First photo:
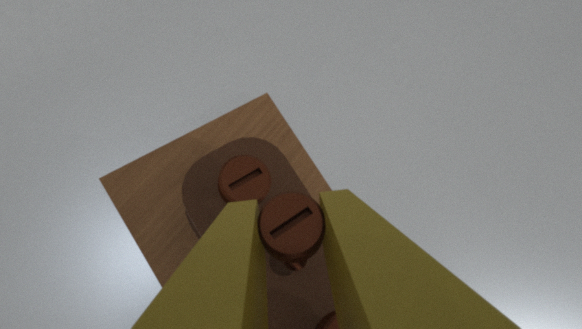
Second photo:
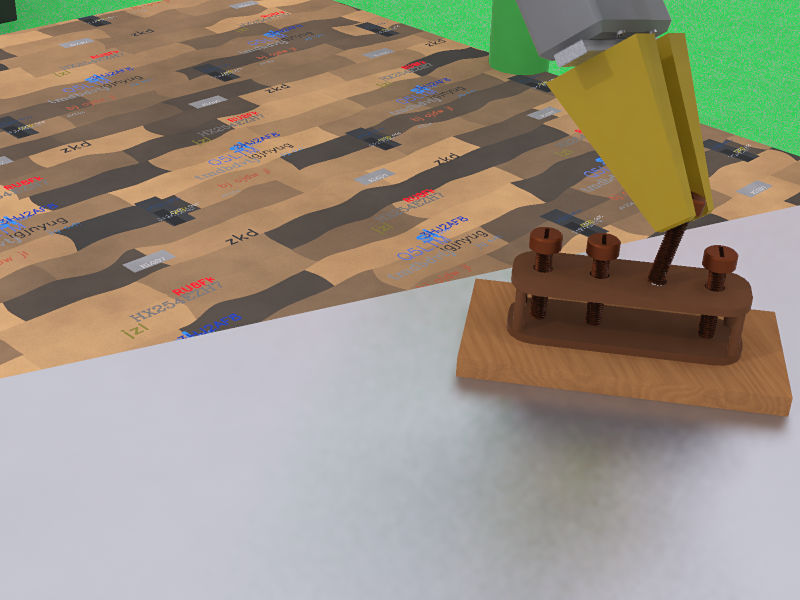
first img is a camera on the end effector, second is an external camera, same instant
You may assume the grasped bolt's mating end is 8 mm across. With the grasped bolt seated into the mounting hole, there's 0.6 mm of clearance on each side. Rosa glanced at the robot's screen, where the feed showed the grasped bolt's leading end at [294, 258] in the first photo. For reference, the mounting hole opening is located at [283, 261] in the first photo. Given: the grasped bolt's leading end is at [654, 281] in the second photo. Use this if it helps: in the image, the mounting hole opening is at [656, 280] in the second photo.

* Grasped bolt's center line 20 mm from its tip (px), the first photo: [293, 245]
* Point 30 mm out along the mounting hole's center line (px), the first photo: [306, 255]
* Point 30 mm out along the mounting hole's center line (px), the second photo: [666, 221]
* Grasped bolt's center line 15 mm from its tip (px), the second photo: [666, 252]
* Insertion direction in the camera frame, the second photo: [-0.04, 0.86, 0.50]
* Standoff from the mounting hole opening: 1.1 mm
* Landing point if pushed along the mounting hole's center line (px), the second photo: [654, 283]
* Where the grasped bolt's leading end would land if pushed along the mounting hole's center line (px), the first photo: [294, 258]
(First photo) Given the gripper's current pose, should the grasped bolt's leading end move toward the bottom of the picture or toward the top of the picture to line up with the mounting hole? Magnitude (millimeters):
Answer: 0.7 mm down
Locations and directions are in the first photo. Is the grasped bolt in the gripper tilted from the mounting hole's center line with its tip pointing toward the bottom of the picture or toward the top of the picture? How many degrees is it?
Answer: 7° down
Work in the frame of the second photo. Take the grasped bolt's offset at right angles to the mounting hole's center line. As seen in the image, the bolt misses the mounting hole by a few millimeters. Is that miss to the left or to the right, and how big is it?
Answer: To the left, 1.0 mm
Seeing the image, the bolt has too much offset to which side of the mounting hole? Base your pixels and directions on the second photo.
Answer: The left
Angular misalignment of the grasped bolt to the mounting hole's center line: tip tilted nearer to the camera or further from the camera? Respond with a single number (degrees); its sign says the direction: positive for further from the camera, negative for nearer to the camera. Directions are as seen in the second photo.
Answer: -9
